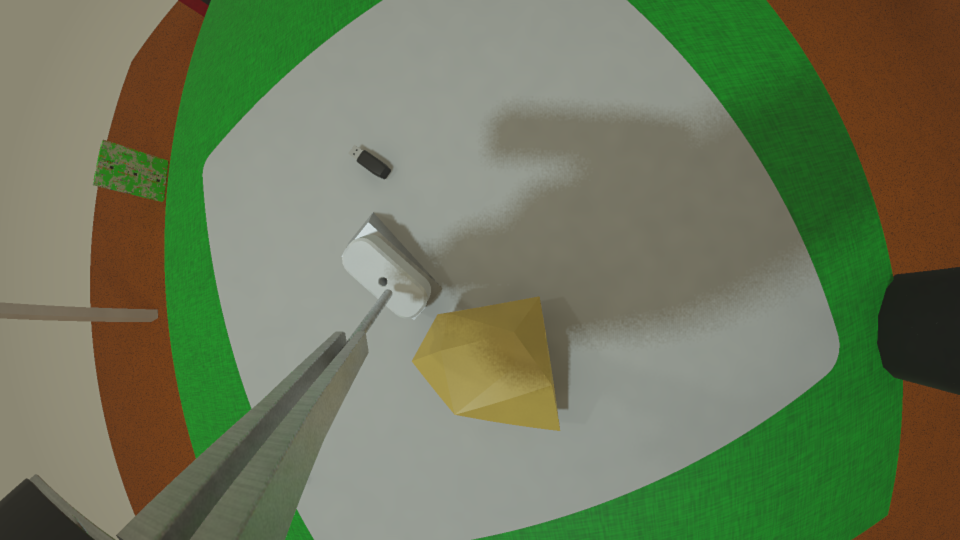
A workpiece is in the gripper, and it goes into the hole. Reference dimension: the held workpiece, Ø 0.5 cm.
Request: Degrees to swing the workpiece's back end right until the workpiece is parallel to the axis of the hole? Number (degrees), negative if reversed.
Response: 5
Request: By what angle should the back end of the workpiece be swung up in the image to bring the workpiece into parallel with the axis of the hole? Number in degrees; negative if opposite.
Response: 9
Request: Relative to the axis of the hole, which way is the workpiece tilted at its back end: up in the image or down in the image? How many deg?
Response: 9 degrees down
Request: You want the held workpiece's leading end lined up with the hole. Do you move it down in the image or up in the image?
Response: Up
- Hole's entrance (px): (383, 281)
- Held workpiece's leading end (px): (388, 293)
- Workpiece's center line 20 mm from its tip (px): (376, 309)
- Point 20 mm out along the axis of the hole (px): (373, 291)
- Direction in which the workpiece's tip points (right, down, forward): [0.07, -0.35, 0.93]
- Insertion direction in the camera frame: [-0.02, -0.21, 0.98]
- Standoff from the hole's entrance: 9.1 mm
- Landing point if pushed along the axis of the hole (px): (392, 289)
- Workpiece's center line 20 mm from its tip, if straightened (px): (379, 304)
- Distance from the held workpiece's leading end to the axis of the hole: 6.5 mm
